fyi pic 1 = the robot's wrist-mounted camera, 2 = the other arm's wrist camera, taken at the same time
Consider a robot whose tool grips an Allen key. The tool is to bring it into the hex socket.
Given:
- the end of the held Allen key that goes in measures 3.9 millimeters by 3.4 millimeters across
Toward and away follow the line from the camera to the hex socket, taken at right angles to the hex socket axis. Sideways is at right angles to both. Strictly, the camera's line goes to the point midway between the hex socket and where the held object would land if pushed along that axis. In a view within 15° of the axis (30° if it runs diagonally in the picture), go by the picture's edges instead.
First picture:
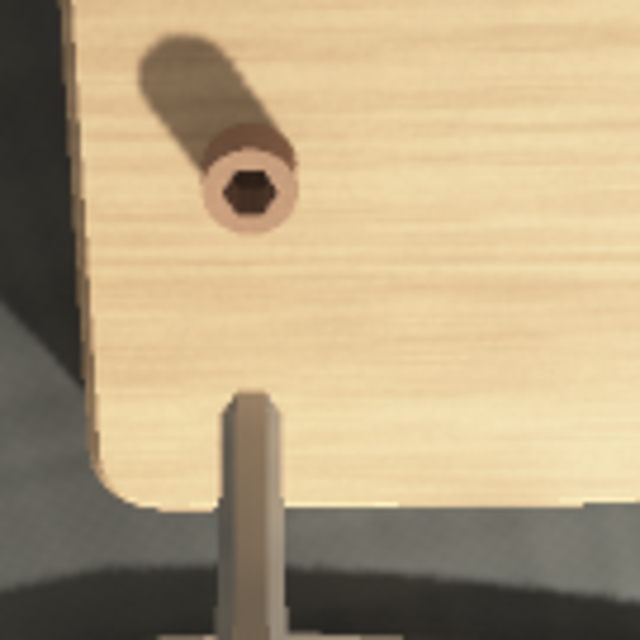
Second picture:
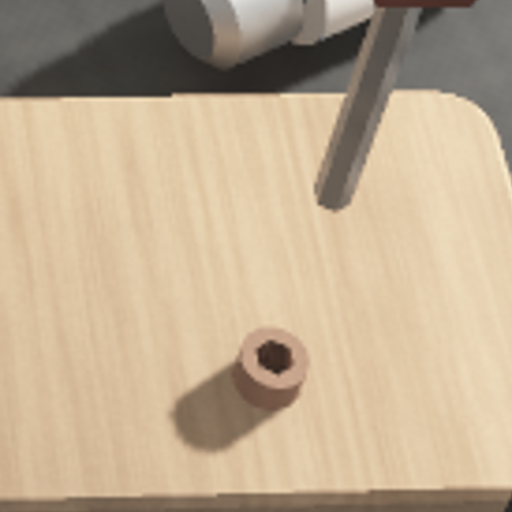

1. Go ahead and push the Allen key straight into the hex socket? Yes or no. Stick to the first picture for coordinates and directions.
Yes. It's lined up and straight, so slide it straight in.
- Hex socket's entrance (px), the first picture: [249, 193]
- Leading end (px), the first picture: [251, 412]
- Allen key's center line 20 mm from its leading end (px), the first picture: [251, 605]
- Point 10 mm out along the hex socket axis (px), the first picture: [249, 256]
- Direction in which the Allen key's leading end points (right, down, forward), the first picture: [0.00, -0.50, 0.87]
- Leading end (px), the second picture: [331, 197]
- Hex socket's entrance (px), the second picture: [274, 357]
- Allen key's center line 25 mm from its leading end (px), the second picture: [384, 46]
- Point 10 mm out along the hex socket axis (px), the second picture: [292, 308]
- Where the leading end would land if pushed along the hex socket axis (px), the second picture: [275, 356]
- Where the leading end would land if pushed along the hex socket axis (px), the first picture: [251, 193]
